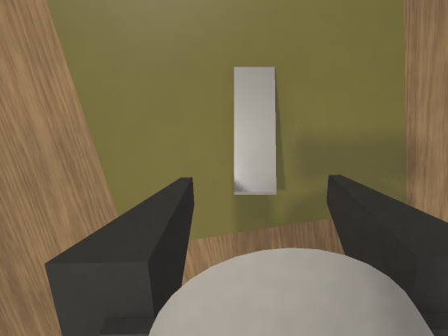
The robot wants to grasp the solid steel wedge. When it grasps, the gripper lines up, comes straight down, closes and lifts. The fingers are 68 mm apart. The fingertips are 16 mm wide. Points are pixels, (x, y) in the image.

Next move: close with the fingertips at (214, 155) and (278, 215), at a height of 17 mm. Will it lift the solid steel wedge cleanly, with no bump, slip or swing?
No
